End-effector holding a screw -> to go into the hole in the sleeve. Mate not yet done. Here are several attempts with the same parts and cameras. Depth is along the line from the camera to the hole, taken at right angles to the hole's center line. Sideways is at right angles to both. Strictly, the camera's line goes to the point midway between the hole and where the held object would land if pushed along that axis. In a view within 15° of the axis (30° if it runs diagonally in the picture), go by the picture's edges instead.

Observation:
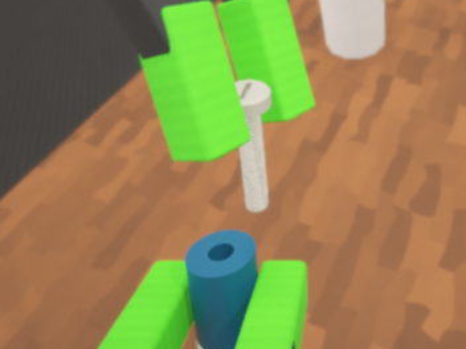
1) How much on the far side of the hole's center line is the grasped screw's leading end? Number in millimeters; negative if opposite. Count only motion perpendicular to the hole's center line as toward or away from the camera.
7.0
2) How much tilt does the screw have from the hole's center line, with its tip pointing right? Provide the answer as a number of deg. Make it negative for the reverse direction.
1
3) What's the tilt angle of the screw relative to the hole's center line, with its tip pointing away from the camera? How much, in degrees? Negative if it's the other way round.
10
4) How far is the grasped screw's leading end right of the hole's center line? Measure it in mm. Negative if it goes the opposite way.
8.6
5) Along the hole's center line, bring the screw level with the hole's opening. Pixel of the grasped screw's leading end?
(258,223)
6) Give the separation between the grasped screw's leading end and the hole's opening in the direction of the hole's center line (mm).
5.3

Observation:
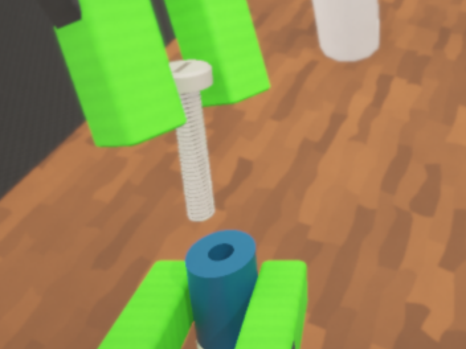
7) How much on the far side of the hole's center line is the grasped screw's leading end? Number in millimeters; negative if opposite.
-2.5
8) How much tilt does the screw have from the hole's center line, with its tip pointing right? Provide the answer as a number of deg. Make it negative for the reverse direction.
0
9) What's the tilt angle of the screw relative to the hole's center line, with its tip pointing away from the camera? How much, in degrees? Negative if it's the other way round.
0
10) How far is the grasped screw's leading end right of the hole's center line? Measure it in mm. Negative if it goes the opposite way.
-2.8
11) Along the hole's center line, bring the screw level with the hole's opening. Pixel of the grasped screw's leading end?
(207,263)
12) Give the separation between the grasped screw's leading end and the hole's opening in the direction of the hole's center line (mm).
12.0

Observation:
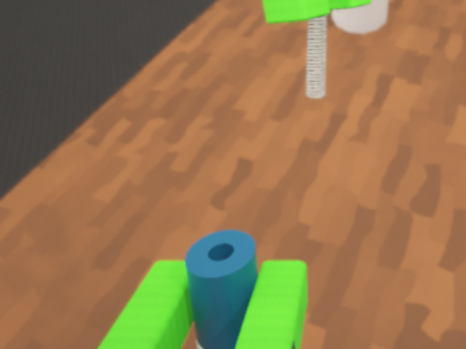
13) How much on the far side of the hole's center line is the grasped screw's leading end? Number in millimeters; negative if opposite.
24.5
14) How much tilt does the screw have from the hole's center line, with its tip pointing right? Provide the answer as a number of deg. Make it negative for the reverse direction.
-4
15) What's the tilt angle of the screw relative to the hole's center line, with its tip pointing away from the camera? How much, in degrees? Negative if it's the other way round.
-4
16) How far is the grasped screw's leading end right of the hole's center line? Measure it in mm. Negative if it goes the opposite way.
24.0
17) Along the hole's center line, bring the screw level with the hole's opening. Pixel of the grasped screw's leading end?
(318,178)
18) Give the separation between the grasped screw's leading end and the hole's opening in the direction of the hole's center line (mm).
24.5

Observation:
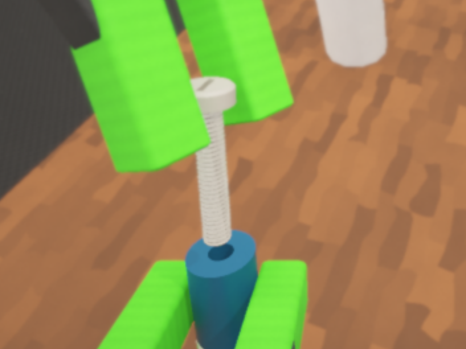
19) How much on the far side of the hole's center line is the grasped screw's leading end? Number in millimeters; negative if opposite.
-8.7
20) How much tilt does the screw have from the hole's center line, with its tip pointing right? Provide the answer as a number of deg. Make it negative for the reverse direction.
-2
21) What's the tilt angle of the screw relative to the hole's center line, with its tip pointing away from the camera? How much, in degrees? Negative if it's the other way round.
0
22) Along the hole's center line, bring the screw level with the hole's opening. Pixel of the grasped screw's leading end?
(222,281)
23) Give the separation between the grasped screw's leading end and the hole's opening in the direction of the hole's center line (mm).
10.2

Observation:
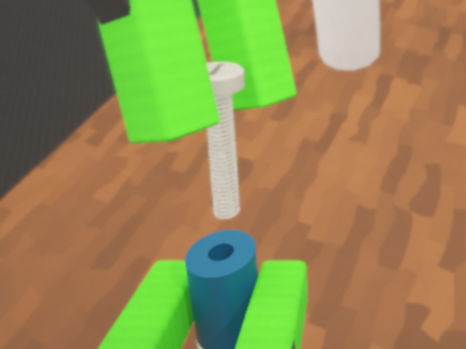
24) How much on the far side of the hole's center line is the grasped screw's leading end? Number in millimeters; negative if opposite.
-2.6
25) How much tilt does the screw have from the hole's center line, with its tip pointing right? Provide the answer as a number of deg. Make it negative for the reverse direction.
-2
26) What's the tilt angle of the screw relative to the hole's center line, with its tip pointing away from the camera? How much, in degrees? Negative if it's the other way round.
2
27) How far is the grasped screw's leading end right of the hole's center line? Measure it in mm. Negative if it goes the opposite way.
2.0
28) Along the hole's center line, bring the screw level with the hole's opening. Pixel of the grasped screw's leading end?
(231,257)
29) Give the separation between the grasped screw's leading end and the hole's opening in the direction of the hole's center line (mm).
11.2

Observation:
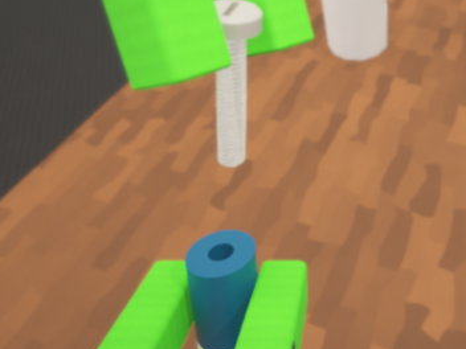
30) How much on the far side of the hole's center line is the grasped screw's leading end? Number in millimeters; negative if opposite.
-4.4
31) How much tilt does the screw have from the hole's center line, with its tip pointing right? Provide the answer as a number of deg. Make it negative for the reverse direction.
-4
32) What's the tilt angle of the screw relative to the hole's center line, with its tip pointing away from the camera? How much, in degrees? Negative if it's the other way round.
13
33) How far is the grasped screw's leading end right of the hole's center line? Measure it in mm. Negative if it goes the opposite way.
3.9
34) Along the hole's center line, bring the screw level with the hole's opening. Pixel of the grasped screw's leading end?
(241,261)
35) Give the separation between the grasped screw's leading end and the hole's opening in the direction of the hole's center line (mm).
23.9

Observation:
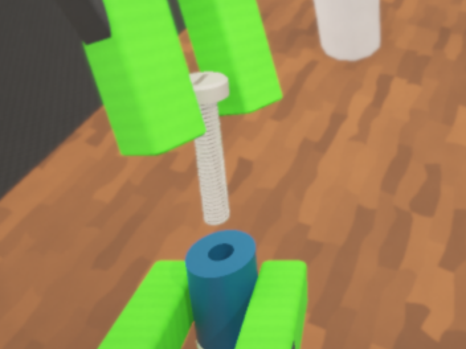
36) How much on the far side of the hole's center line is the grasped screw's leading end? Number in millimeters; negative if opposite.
0.0
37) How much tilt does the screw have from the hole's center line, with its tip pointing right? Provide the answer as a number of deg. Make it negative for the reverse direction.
0
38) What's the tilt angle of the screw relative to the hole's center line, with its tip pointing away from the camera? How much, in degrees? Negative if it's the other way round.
0
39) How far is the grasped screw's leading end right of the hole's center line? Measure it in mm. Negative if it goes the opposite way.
0.0
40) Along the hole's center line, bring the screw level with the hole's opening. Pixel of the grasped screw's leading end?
(221,252)
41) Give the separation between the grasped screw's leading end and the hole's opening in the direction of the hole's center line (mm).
8.6

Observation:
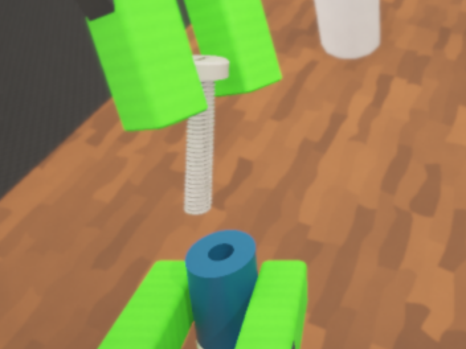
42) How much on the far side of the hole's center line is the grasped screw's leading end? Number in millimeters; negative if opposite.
-1.1
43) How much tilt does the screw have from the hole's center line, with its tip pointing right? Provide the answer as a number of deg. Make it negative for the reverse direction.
-8
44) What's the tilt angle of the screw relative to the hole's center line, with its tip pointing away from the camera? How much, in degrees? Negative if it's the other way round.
-6
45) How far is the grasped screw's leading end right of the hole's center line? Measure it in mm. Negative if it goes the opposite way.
-3.4
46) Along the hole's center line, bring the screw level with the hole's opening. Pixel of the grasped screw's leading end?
(204,259)
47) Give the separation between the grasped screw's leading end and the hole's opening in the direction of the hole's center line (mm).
12.4
